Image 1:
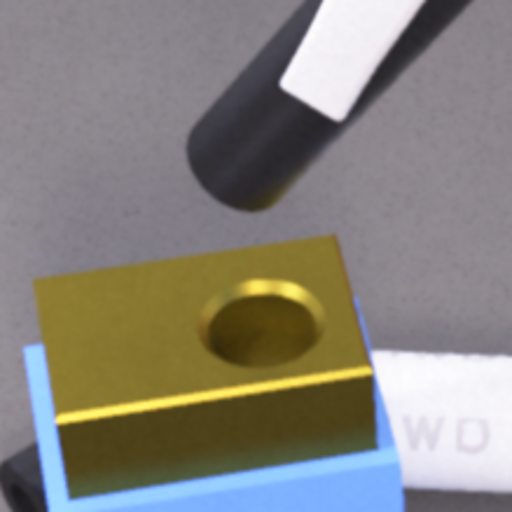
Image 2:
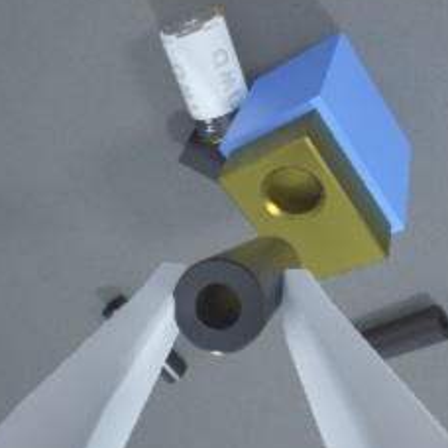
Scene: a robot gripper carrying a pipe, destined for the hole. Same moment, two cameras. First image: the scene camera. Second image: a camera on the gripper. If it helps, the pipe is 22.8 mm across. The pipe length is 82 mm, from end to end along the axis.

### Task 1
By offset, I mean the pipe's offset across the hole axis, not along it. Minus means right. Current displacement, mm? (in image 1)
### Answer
2 mm
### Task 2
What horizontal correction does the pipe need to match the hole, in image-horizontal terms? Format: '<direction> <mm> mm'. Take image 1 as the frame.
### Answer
right 2 mm
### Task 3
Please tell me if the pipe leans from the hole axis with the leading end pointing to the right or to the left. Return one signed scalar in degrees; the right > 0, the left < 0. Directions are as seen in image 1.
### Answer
-29
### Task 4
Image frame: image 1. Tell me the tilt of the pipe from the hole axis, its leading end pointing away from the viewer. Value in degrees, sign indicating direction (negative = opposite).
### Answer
20
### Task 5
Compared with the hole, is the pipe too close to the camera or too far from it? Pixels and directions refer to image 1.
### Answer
Too far
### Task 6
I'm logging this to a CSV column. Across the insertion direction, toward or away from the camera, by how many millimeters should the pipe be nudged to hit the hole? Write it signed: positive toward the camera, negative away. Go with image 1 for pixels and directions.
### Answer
1
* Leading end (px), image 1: (237, 162)
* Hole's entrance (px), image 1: (261, 323)
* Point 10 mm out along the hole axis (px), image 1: (258, 288)
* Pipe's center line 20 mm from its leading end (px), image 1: (283, 113)
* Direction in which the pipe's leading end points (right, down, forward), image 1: [-0.54, 0.41, 0.73]
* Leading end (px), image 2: (268, 266)
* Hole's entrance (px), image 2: (292, 194)
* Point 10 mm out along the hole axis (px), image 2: (287, 208)
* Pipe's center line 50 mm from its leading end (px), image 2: (243, 286)
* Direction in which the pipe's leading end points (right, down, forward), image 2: [0.29, -0.05, 0.96]
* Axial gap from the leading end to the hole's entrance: 43 mm
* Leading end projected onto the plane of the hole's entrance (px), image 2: (291, 198)
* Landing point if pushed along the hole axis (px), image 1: (252, 319)
